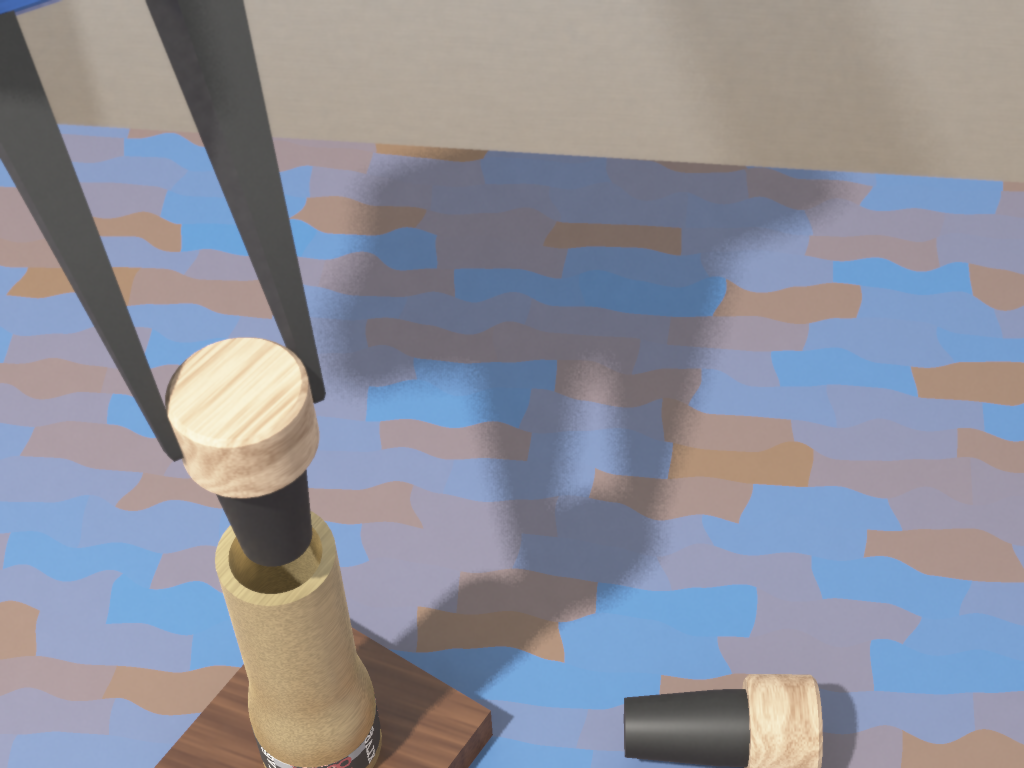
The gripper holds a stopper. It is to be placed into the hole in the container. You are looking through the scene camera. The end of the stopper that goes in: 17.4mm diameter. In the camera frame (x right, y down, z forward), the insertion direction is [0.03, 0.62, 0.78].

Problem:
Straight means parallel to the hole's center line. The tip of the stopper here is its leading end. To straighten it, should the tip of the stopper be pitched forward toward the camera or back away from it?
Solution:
The tip should be pitched back away from the camera.
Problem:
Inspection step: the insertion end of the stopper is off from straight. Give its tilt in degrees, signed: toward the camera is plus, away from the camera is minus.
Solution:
2°
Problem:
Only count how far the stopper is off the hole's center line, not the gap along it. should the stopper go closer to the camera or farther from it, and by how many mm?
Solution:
farther from the camera, 4.8 mm
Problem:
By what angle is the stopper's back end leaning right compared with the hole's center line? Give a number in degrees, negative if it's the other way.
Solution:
-1
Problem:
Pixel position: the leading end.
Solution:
(276, 536)
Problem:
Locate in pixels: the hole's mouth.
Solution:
(275, 553)
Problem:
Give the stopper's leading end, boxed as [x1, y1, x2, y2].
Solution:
[240, 507, 312, 566]
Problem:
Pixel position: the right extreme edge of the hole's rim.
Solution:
(321, 542)
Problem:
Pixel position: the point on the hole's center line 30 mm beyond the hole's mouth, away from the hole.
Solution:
(253, 463)
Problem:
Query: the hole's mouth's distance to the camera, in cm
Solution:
34.6 cm
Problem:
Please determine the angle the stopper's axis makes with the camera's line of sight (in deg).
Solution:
37 degrees
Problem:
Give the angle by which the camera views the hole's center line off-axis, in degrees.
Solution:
34 degrees
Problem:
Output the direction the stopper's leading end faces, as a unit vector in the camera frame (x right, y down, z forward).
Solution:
[0.06, 0.64, 0.76]
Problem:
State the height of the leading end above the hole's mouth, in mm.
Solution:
12.6 mm
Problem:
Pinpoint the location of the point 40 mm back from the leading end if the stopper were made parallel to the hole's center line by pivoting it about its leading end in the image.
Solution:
(245, 405)
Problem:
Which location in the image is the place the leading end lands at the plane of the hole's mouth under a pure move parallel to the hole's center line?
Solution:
(285, 572)
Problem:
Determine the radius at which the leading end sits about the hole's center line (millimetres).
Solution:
4.9 mm
